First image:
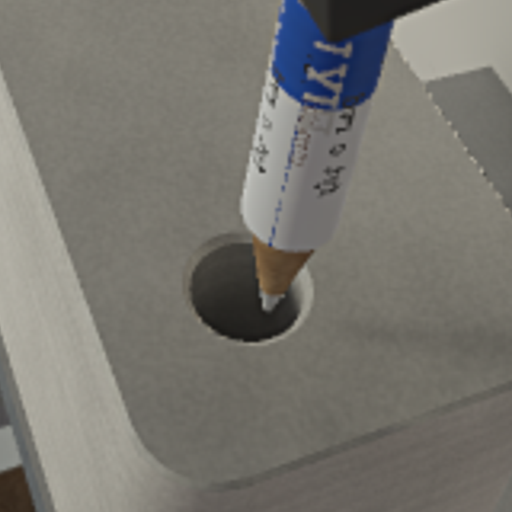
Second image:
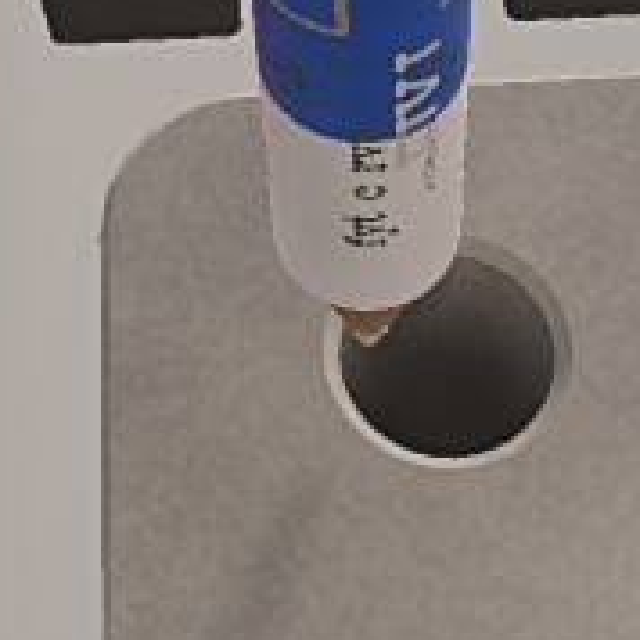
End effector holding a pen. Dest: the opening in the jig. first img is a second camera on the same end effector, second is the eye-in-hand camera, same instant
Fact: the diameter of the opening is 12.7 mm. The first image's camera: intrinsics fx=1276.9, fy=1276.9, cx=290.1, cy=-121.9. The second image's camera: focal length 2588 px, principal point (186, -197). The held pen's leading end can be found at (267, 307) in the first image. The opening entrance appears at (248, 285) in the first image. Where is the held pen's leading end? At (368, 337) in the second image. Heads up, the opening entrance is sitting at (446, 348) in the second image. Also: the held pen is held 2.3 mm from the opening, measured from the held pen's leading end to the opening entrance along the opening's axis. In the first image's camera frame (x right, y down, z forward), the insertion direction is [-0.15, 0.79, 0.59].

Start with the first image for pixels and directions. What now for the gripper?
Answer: Shift the pen 2.6 mm to the left and 3.7 mm away from the viewer. Then guide it straight in.
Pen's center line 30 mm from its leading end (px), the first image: (313, 113)
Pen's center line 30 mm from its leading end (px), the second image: (363, 103)
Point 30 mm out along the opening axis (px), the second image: (457, 119)
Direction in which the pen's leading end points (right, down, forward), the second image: [0.07, 0.55, 0.83]
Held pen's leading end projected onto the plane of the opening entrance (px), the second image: (369, 352)
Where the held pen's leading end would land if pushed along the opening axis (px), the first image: (264, 320)
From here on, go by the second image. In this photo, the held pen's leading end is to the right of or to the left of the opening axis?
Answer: Left
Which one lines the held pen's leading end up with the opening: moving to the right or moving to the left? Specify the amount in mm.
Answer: Right, 4.5 mm
